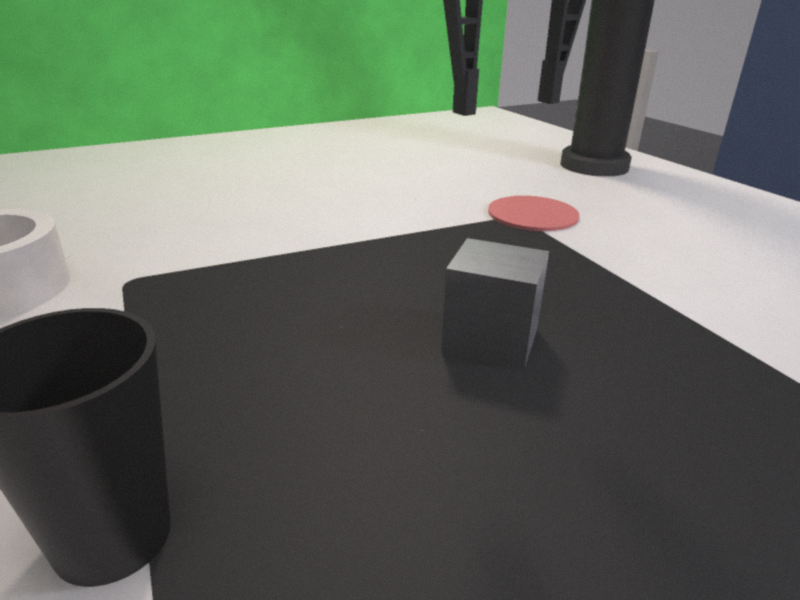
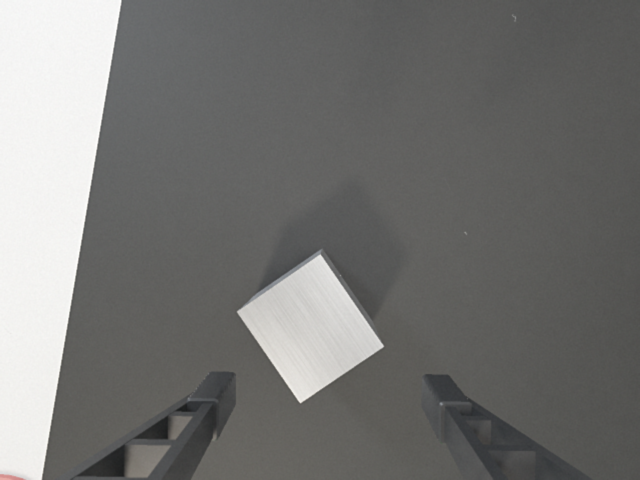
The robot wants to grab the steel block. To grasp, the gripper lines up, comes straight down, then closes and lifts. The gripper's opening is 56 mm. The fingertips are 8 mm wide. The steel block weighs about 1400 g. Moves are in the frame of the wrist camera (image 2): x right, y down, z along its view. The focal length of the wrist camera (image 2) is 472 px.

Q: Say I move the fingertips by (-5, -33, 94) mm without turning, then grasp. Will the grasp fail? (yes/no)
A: yes

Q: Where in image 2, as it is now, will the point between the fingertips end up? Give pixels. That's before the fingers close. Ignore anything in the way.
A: (315, 265)
